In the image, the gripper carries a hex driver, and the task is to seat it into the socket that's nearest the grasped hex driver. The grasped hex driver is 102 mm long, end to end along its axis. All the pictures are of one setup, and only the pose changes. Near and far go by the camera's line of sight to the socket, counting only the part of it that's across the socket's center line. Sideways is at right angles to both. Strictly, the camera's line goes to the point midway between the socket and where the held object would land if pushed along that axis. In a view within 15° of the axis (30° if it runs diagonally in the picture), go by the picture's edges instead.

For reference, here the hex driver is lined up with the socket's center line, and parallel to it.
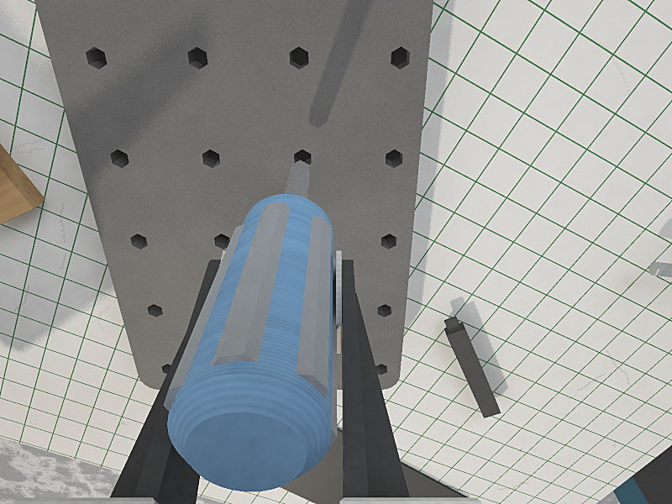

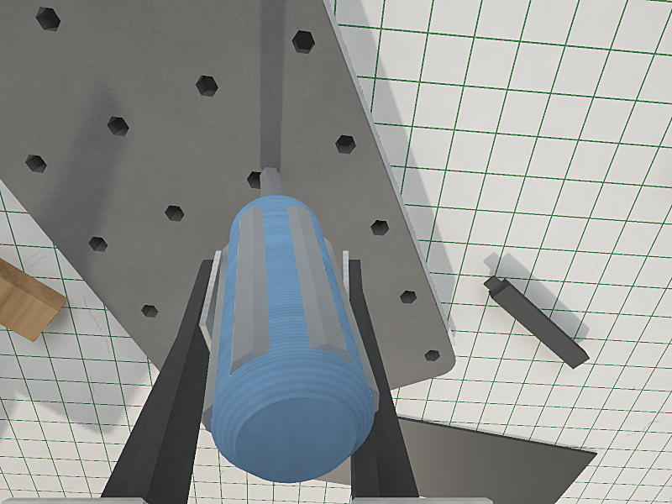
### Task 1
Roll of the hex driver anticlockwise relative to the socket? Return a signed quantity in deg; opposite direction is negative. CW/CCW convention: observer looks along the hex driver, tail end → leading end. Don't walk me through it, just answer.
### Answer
0

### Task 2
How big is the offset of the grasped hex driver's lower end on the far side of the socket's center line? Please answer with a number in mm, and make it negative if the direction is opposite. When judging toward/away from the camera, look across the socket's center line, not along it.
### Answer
-3

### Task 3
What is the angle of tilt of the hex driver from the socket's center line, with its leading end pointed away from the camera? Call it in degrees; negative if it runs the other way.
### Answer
6

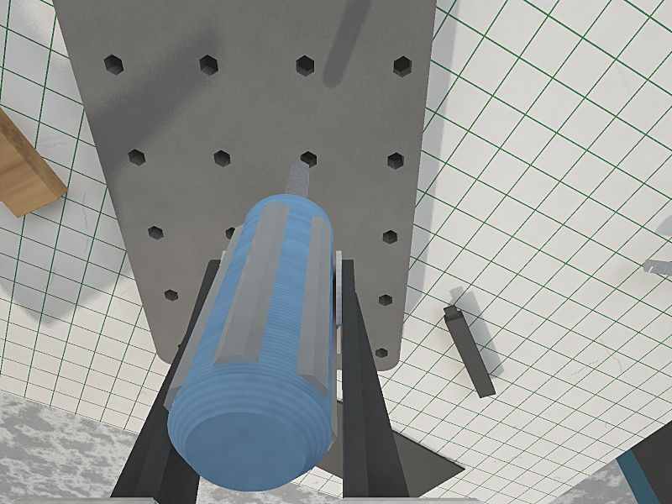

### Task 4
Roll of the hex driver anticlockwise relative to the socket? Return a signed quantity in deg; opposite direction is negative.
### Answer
0

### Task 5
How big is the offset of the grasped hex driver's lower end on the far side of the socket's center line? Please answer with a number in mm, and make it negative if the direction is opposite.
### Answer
-4

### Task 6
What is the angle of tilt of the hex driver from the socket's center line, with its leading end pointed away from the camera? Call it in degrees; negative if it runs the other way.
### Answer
5

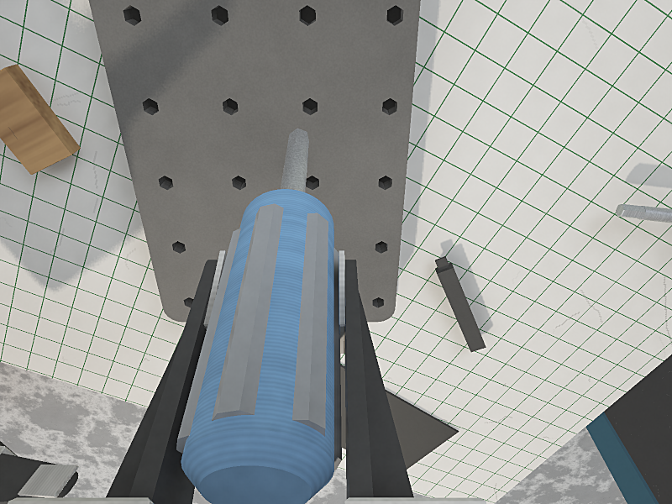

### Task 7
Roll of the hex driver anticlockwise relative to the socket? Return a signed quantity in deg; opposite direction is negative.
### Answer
7

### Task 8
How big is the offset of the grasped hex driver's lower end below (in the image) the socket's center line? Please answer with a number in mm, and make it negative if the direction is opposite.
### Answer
-2

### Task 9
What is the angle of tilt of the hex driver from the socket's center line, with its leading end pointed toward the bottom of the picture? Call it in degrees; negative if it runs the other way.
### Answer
-9

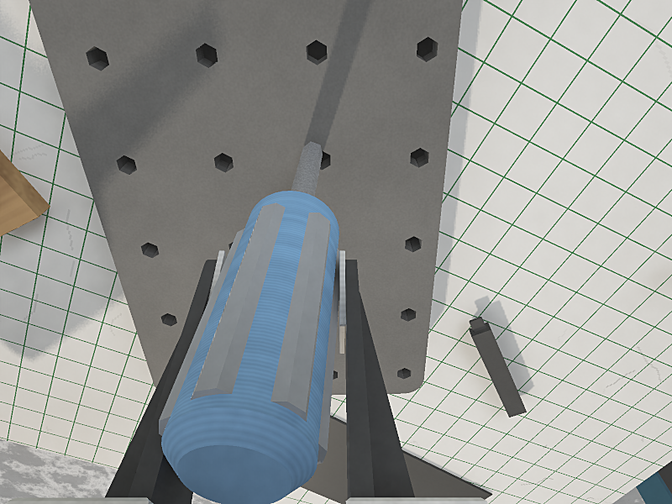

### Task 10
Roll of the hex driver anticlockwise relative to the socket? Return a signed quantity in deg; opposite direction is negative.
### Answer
8

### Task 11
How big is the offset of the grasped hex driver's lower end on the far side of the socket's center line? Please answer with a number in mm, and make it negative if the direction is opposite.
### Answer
-3

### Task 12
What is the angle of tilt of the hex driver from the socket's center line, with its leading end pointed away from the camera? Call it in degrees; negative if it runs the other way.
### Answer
-4

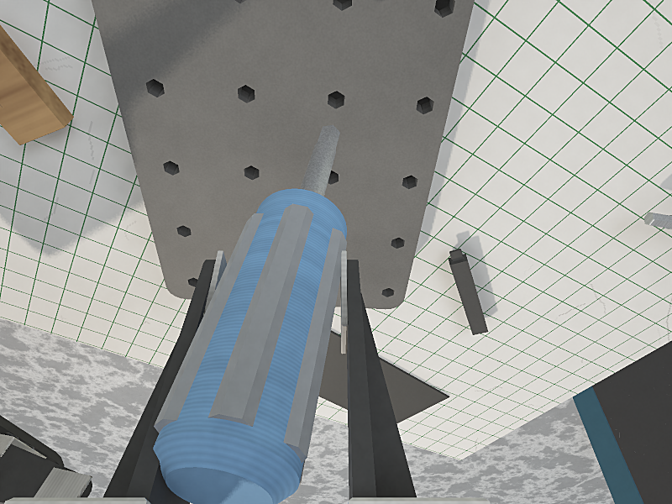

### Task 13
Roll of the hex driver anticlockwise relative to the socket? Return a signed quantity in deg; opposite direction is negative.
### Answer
-13

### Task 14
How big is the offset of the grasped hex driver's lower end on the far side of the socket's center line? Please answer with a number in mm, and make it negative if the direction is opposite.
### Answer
-1

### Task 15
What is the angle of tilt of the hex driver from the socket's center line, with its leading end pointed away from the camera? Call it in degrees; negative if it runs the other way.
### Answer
0

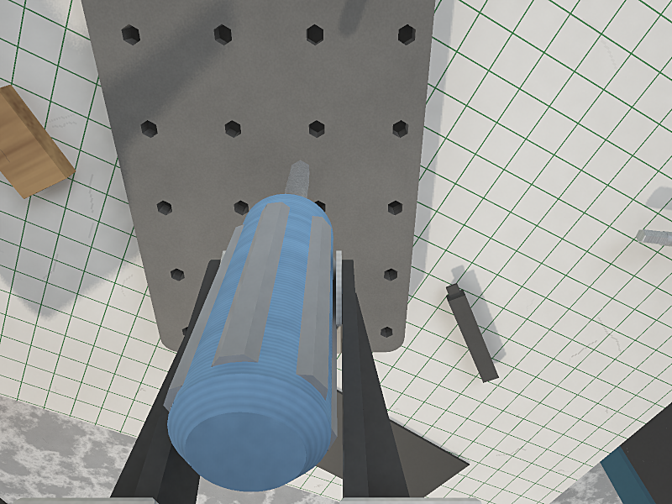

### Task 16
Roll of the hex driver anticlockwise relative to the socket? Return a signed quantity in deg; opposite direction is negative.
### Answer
0

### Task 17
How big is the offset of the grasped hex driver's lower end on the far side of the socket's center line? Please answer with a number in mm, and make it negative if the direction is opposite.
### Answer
5

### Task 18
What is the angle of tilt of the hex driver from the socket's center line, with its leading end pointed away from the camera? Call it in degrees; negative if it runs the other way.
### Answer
0

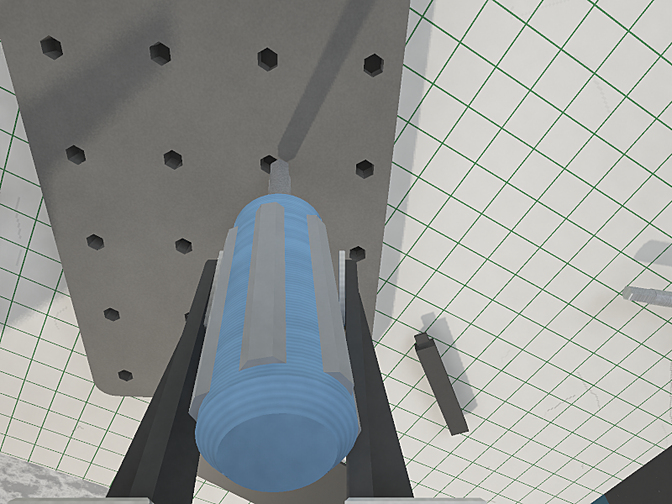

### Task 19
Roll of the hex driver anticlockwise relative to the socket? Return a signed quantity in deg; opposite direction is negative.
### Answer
3
